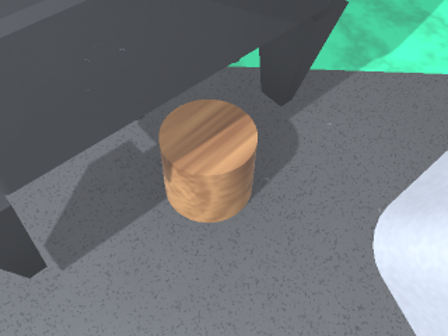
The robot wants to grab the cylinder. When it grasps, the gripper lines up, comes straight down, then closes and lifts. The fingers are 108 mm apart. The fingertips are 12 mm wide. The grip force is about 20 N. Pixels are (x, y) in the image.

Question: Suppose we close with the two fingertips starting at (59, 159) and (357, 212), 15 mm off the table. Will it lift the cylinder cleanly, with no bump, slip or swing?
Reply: Yes.
